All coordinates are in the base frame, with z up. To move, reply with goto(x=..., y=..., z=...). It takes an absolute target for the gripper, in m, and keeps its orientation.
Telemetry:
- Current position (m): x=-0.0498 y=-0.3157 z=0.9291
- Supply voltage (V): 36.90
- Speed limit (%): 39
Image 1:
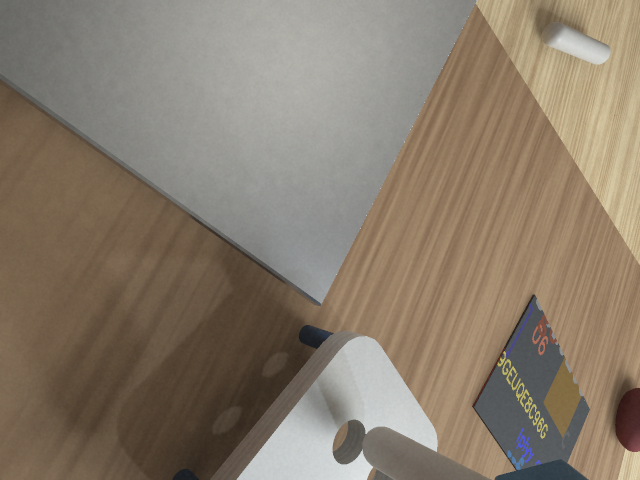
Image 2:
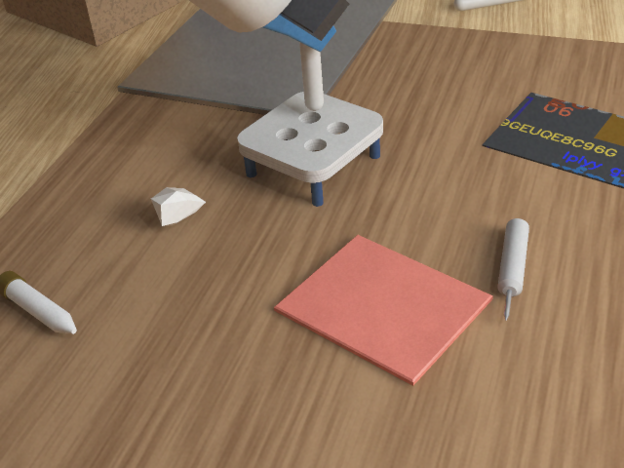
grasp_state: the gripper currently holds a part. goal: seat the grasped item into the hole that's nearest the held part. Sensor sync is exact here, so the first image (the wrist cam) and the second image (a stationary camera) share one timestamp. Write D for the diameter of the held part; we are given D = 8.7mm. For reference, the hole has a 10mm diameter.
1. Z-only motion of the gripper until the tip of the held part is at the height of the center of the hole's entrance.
goto(x=-0.0498, y=-0.3157, z=0.9259)

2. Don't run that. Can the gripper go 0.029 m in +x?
goto(x=-0.0208, y=-0.3157, z=0.9291)
